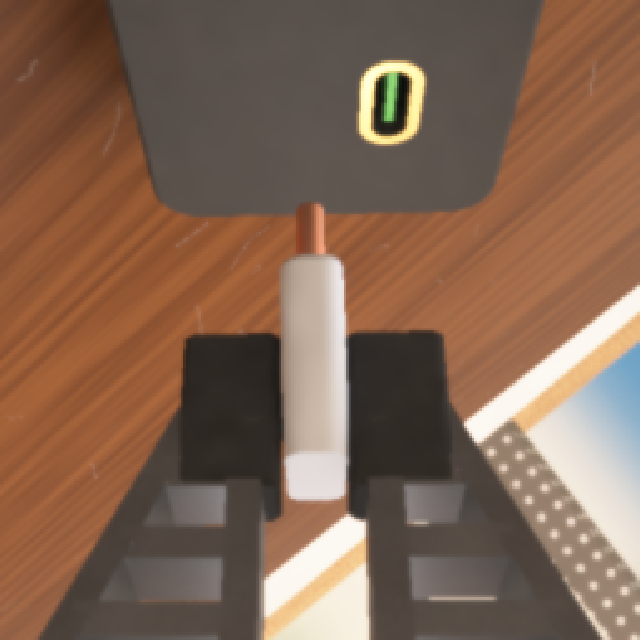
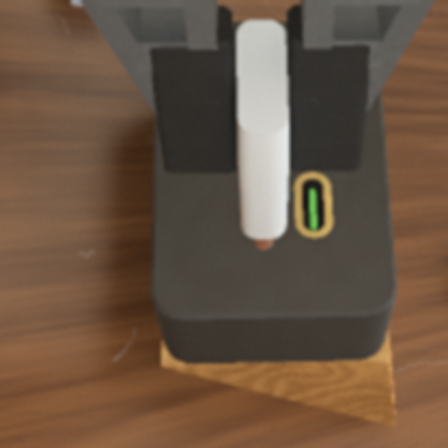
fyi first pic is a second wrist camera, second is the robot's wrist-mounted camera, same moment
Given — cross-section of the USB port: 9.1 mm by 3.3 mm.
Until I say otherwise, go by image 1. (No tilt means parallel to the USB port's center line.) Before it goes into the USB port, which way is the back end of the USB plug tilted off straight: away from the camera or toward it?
The back end is tilted 2° away from the camera.
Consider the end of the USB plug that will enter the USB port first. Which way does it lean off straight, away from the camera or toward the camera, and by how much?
Toward the camera, 2°
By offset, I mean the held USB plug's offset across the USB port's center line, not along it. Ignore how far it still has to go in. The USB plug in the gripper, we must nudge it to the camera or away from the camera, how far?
To the camera, 8 mm.
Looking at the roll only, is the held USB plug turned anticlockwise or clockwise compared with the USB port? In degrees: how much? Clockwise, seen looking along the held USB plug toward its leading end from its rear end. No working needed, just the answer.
0 degrees
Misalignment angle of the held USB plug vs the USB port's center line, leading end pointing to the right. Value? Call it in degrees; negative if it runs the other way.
-1
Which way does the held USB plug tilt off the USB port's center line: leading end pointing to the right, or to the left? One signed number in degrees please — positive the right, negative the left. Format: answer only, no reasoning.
-1
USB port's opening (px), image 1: (390, 104)
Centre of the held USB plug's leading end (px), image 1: (309, 224)
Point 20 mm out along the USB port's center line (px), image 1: (398, 308)
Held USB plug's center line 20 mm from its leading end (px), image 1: (314, 427)
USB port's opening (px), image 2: (313, 204)
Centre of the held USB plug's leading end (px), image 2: (262, 223)
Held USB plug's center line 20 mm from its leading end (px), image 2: (262, 109)
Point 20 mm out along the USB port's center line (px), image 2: (319, 93)
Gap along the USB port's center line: 7 mm
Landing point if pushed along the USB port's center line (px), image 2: (263, 254)
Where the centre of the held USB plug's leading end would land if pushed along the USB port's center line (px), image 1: (309, 161)
